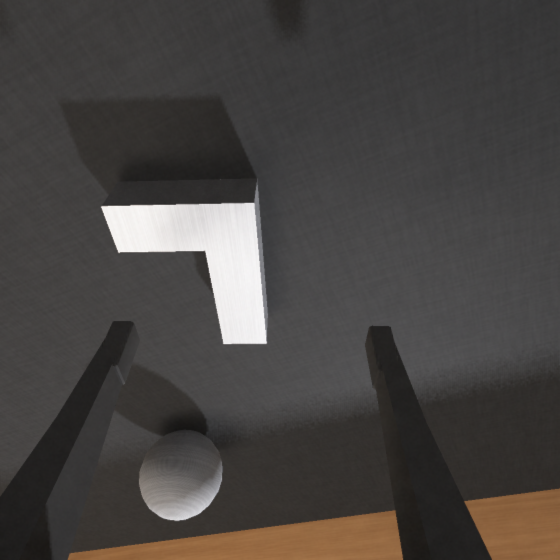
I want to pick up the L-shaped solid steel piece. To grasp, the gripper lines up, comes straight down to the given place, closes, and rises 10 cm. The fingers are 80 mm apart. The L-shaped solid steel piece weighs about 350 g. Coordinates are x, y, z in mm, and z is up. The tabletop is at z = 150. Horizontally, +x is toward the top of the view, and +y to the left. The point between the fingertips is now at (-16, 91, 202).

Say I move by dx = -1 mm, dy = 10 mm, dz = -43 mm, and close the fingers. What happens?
It's held firmly, and lifts cleanly.

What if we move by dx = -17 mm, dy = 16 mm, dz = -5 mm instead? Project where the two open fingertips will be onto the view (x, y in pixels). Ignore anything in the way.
(111, 350) and (317, 354)

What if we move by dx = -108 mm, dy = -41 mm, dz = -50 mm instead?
(266, 386) and (395, 389)

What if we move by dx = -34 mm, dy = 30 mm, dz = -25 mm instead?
(105, 338) and (282, 341)
